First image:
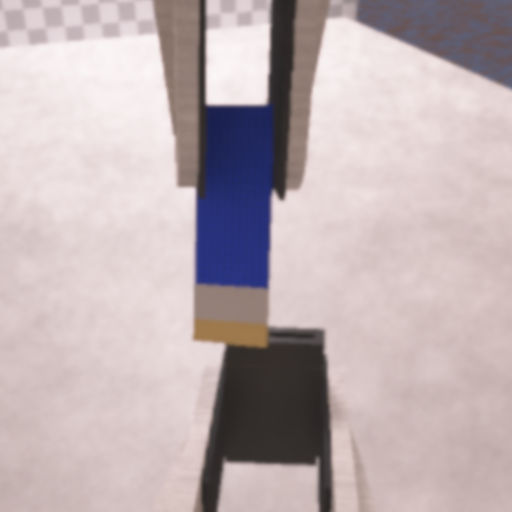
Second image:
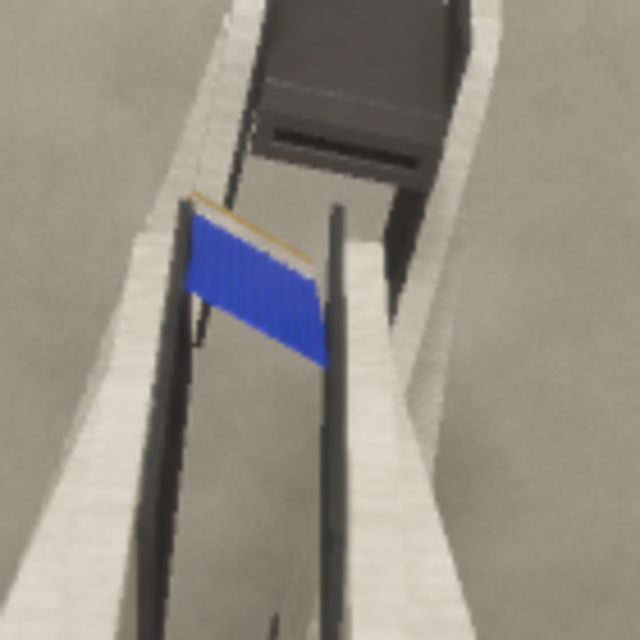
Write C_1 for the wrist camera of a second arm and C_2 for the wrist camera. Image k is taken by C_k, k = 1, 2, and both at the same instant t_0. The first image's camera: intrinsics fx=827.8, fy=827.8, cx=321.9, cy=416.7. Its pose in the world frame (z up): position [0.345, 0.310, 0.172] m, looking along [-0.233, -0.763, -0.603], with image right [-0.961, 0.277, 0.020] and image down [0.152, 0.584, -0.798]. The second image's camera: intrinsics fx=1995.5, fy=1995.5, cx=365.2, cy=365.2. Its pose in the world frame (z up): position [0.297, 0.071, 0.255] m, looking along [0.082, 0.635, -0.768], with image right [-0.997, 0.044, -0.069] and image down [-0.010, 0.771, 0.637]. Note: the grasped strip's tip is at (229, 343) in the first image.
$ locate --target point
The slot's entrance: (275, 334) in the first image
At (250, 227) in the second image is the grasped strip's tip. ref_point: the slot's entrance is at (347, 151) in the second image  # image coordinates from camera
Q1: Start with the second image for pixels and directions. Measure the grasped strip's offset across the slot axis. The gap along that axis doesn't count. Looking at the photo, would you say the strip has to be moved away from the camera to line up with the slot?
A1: No
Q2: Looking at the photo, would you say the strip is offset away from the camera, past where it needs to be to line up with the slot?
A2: Yes
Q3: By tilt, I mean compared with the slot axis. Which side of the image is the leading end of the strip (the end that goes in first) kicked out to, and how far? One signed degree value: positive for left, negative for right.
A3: 3°
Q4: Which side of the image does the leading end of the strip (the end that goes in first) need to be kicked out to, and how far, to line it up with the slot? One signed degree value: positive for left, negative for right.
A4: -3°
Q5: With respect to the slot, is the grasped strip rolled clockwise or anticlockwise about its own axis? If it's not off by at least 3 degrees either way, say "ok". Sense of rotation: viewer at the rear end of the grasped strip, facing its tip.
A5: Clockwise
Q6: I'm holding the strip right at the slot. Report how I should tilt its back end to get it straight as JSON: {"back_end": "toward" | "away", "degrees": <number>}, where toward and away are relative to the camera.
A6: {"back_end": "away", "degrees": 25}
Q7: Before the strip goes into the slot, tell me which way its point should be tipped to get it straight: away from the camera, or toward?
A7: Toward
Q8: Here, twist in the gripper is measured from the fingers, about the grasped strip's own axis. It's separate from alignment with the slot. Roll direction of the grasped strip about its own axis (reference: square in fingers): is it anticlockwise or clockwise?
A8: Clockwise
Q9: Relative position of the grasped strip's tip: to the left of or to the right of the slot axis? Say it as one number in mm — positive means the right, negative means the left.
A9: -8.8
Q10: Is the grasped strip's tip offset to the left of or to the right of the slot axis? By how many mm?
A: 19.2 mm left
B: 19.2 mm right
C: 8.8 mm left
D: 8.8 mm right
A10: C
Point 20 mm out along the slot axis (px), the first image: (278, 234)
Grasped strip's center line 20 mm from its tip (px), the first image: (232, 227)
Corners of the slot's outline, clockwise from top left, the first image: (236, 330), (313, 333), (313, 337), (236, 334)
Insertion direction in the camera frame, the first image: [-0.06, 0.80, 0.60]
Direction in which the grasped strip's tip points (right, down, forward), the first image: [-0.05, 0.98, 0.20]
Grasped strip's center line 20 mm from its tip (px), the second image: (253, 271)
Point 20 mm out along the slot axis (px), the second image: (339, 274)
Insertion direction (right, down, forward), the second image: [0.03, -0.64, 0.77]
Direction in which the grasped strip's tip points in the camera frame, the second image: [-0.07, -0.26, 0.96]
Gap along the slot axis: 3.1 mm
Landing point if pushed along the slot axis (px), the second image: (253, 209)
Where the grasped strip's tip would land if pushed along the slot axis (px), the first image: (230, 358)
